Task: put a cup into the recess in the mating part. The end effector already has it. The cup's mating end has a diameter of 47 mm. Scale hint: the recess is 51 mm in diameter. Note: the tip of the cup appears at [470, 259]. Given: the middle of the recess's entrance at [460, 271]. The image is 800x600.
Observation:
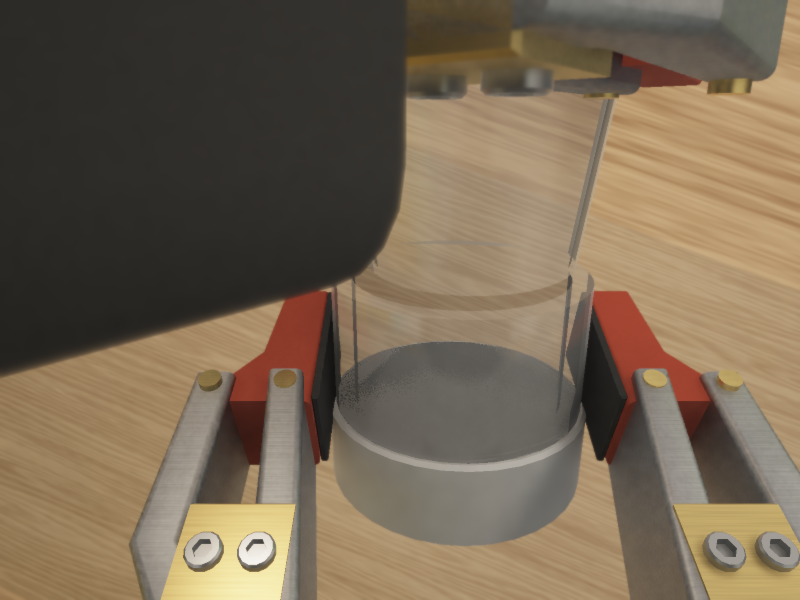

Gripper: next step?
Shift the cup 2 mm left. Then guide it straight in.
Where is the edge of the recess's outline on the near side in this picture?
[457, 310]
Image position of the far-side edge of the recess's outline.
[461, 244]
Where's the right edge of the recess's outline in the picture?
[570, 275]
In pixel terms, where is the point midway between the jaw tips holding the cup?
[484, 37]
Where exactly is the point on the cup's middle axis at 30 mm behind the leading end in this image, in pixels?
[473, 124]
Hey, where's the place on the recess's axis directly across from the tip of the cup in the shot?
[460, 258]
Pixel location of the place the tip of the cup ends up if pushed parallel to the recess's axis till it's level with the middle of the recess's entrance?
[470, 272]
